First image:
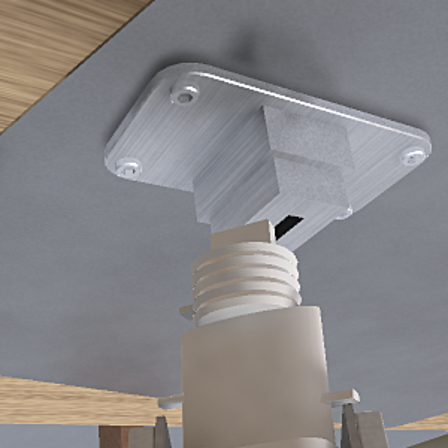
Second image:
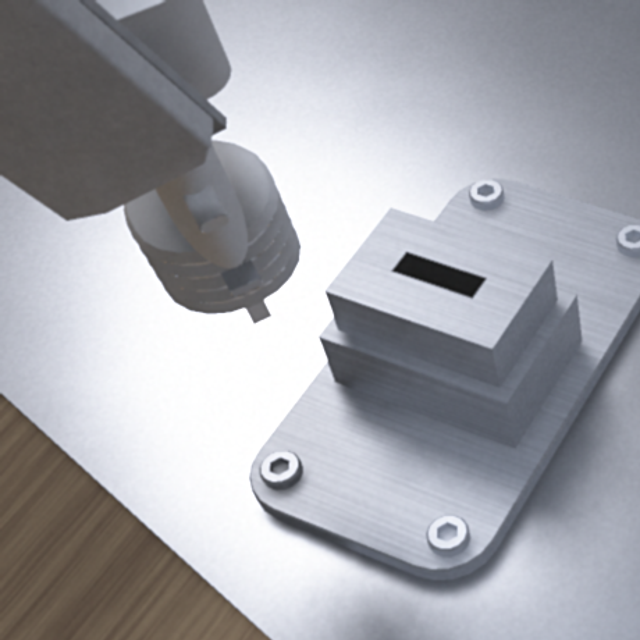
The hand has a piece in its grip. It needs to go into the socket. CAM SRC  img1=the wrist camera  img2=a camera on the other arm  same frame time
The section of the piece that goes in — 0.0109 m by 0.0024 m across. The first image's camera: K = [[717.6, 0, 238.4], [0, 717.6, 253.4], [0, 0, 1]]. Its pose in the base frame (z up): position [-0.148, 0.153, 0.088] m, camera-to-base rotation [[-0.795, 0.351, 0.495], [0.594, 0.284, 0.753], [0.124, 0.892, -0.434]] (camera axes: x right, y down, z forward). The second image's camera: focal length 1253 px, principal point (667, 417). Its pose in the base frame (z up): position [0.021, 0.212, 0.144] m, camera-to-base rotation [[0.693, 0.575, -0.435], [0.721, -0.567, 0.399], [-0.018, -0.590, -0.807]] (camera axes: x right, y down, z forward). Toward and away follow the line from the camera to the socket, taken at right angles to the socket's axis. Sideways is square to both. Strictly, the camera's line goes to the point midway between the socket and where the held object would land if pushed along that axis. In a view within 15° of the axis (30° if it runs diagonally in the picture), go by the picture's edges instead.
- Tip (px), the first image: (241, 229)
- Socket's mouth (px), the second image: (438, 274)
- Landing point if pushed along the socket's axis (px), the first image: (234, 179)
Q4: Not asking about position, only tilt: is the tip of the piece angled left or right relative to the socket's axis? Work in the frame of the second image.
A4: Right
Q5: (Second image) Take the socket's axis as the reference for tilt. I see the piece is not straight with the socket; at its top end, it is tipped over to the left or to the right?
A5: It is tipped to the left.
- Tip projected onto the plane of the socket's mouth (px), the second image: (270, 344)
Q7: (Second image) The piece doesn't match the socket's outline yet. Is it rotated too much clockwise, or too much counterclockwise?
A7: It's rotated too much clockwise.
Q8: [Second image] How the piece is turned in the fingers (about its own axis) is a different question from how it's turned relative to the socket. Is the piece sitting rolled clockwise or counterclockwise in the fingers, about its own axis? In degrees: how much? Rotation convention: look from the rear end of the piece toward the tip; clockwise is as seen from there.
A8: Counterclockwise, 21.8 degrees
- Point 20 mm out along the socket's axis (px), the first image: (294, 321)
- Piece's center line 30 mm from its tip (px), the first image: (253, 401)
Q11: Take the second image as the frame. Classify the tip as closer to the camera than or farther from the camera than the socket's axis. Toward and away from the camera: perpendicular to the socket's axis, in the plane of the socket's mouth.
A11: Closer
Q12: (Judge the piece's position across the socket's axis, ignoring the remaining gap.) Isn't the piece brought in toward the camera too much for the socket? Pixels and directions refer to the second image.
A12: Yes
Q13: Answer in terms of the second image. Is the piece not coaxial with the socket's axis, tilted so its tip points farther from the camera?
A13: Yes
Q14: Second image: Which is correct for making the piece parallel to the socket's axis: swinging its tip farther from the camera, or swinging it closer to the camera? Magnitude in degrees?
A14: Closer, 3.3 degrees
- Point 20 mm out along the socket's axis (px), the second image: (411, 161)
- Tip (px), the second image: (247, 291)
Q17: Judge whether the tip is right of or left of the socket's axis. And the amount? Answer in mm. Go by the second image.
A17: Left, 23 mm
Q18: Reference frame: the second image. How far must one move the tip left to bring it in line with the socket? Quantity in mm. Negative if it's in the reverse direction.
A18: -23
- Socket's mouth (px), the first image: (279, 230)
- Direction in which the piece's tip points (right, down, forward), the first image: [-0.06, -0.89, 0.46]
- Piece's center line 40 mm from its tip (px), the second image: (112, 29)
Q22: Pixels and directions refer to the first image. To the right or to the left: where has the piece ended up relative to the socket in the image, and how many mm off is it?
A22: To the left, 7 mm
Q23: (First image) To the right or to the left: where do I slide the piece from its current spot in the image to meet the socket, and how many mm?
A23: To the right, 7 mm
